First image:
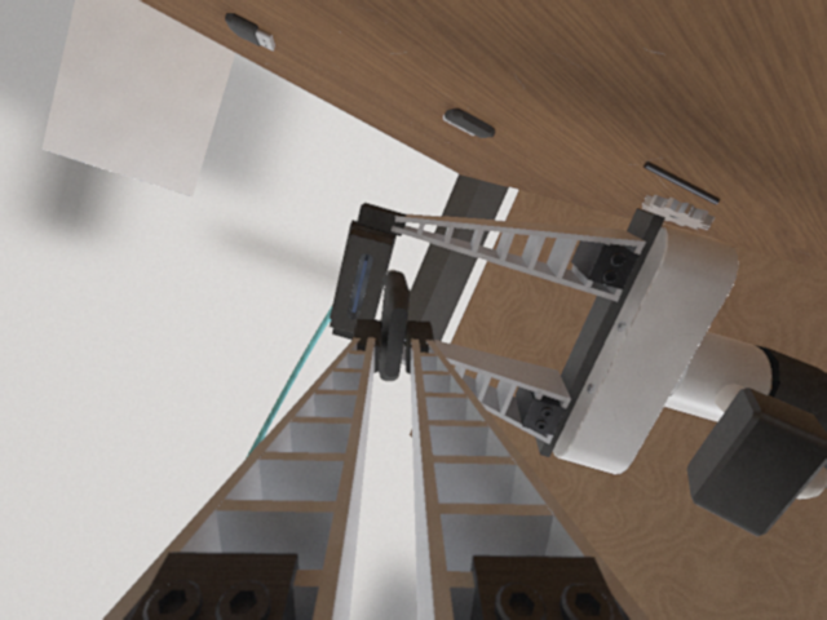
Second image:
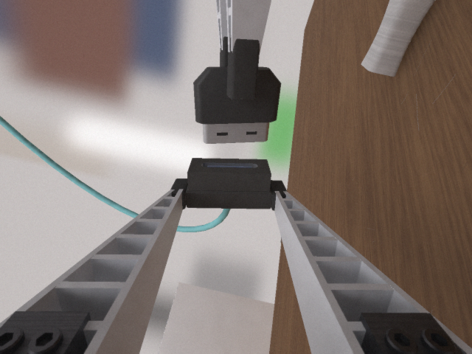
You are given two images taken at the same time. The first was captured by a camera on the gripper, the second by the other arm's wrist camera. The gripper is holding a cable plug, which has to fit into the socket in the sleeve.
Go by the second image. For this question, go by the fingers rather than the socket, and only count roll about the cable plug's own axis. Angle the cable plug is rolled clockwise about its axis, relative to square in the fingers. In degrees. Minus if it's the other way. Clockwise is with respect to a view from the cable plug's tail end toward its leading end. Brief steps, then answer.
Across its leading end, its midline runs from (203, 141) to (266, 139)
Square in the fingers, that would run from (204, 143) to (266, 138)
So it's rolled about 5° clockwise
So: 5
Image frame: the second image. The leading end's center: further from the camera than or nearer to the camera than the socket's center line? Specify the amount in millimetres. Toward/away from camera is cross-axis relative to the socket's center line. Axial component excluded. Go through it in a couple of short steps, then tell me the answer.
The second image: leading end at (235, 140), socket at (229, 165)
The first image: leading end at (389, 305), socket at (359, 287)
Let g be the gap along the axis, d the offset away from the second image's camera, and s the offset to the right in the second image
s ≈ 3.1 mm
In the second image it looks 12.4 mm out along the axis: 0.9 g + 0.44 d - 0.01 s = 12.4
In the first image it looks 13.9 mm across the axis (right is positive): -1.0 d - 0.01 s = 13.9
Solving: g = 20.6 mm, d = -13.9 mm
So: nearer, 13.9 mm
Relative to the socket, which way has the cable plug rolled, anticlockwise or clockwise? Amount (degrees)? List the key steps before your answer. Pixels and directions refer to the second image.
Across its leading end, its midline runs from (203, 141) to (266, 139)
Matched to the socket, that would run from (204, 139) to (267, 141)
So it's rolled about 8° anticlockwise
So: anticlockwise, 8 degrees
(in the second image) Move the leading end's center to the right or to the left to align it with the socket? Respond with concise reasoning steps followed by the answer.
Leading end at (235, 140), socket at (229, 165)
Gap along the axis ≈ 20.7 mm
Pushed straight in, it lands at (234, 176)
Its miss has a component of 5.5 px to the right
Scale that way ≈ 1.76 px/mm
Offset = 5.5 / 1.76 = 3.1 mm
So: left
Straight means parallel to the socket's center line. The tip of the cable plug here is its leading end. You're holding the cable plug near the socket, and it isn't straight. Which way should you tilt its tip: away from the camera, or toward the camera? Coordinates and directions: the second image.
toward
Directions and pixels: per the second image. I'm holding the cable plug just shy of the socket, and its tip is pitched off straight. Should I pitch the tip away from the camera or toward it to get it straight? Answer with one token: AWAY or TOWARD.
TOWARD
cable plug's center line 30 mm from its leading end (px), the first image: (394, 338)
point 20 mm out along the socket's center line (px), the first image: (355, 303)
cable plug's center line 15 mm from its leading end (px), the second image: (236, 111)
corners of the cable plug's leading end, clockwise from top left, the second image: (203, 139), (265, 137), (268, 141), (204, 144)
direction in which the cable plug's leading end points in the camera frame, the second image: [-0.03, 0.83, 0.56]
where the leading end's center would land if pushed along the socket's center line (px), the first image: (390, 289)
